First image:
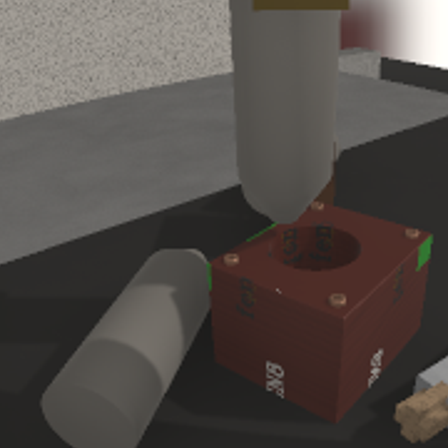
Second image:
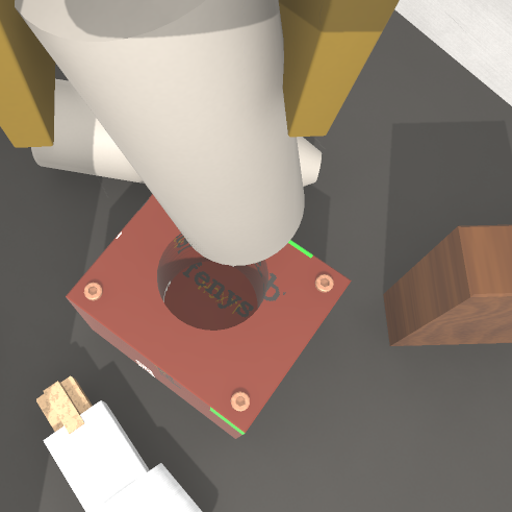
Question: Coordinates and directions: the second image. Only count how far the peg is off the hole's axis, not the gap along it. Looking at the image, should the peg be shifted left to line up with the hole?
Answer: Yes
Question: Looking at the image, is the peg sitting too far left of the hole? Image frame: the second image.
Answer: No
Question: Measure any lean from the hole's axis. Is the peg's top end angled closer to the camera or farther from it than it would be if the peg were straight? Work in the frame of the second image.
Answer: It's angled closer to the camera.
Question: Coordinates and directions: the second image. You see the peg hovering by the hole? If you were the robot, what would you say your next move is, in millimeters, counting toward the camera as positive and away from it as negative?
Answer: +11.5 mm
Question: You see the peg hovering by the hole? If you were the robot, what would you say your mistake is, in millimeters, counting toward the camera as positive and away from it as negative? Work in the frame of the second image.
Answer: -11.5 mm
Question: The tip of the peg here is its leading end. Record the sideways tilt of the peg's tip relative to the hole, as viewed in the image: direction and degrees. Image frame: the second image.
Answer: Right, 13°
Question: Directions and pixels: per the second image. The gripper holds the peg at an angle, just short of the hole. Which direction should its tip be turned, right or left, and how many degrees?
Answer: Left, 13 degrees
